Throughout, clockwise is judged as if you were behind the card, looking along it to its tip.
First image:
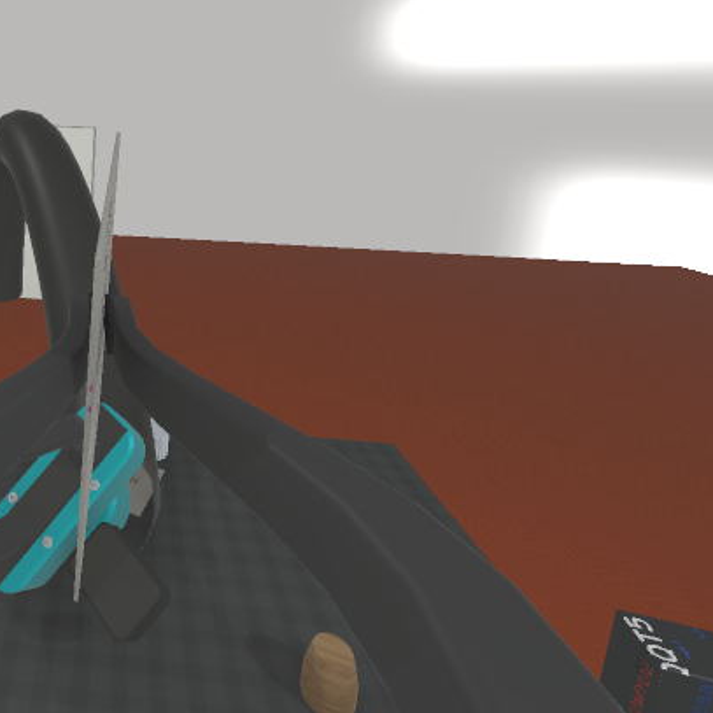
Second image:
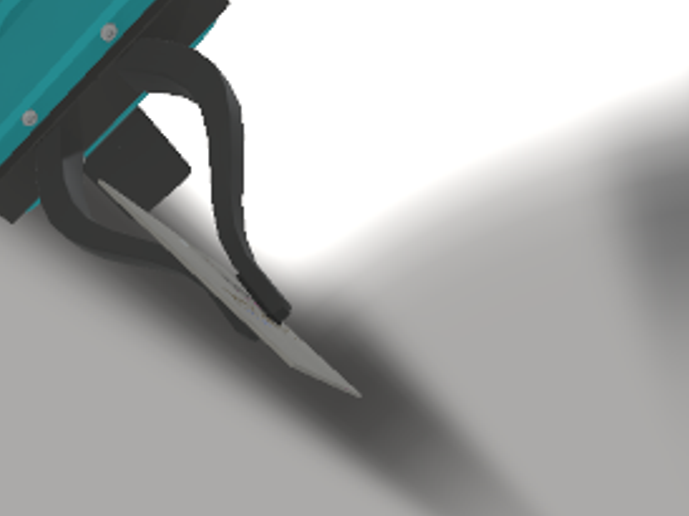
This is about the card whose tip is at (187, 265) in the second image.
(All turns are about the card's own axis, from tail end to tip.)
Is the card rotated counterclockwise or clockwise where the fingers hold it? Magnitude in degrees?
7° clockwise
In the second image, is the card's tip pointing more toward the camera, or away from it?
Toward
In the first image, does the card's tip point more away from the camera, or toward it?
Away
